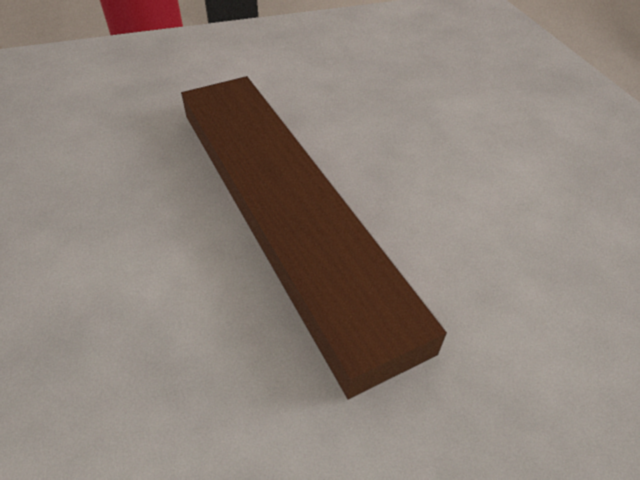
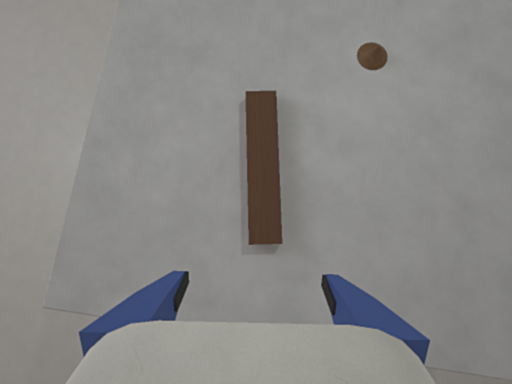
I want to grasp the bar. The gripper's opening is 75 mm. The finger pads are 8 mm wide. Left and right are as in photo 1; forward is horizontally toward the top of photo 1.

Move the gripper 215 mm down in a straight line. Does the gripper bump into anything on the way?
Yes
